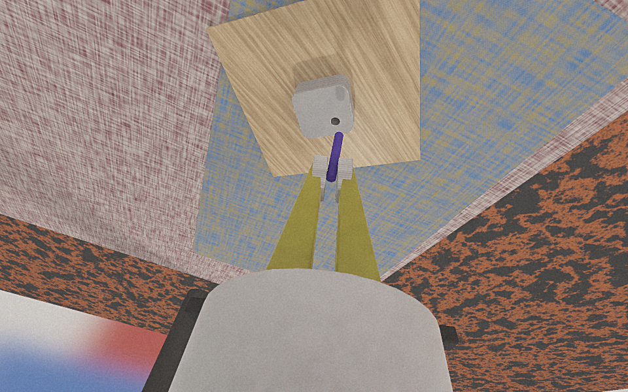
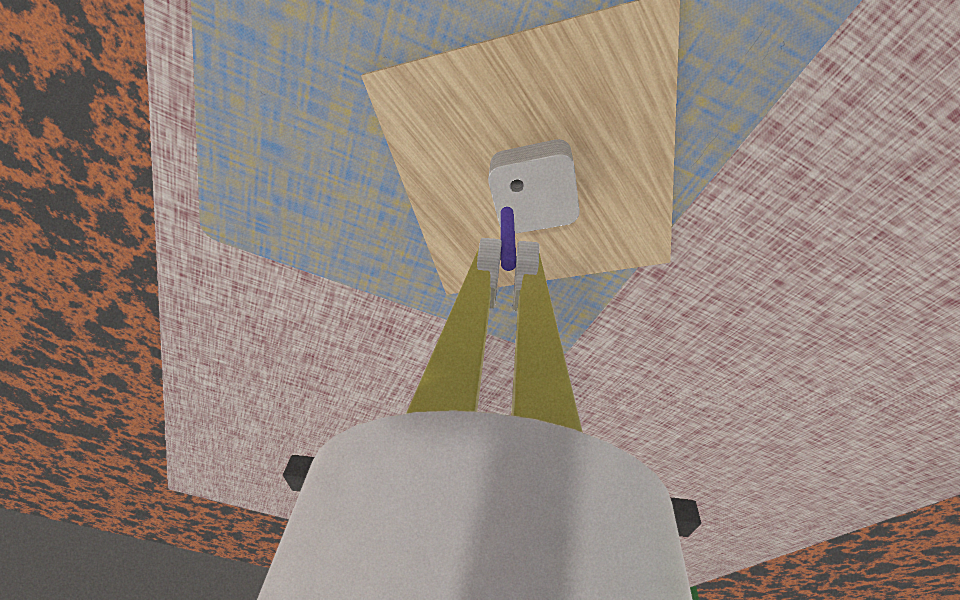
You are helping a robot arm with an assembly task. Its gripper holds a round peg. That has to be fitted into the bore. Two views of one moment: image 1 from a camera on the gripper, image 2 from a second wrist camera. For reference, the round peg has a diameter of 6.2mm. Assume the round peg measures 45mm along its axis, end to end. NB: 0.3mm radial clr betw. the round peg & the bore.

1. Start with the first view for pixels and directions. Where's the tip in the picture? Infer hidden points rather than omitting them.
[339, 134]
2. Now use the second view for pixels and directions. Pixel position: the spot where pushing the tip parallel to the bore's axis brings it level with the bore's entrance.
[508, 190]
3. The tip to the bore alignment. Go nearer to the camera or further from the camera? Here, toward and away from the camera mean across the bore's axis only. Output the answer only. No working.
Nearer
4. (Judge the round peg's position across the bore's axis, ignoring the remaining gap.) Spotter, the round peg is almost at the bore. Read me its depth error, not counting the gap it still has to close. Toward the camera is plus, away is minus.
-2.4 mm
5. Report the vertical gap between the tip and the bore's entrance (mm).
21.4
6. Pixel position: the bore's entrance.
[517, 186]
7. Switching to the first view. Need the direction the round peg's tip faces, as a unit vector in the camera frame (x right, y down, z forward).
[0.17, -0.74, 0.65]
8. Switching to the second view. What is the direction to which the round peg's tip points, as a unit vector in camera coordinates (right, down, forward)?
[0.03, -0.62, 0.79]
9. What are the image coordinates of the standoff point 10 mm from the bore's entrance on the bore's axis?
[516, 195]
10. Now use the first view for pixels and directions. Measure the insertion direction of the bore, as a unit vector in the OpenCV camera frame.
[0.13, -0.70, 0.70]
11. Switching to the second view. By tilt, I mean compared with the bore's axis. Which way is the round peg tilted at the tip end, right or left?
Left
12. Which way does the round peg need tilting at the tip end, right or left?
Right
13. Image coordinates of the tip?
[506, 212]
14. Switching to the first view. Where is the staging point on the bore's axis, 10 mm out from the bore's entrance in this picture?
[334, 128]
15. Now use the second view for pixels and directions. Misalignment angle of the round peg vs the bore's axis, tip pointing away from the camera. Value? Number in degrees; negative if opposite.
3
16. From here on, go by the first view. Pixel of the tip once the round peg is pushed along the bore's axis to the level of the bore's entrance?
[341, 119]
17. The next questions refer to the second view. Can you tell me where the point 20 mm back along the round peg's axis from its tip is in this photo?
[507, 233]
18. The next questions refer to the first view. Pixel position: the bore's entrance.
[335, 121]
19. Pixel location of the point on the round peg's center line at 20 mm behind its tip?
[335, 152]
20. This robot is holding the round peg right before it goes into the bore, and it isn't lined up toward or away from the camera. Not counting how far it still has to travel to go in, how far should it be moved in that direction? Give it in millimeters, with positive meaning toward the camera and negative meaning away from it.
-2.7 mm
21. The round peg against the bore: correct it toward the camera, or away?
away
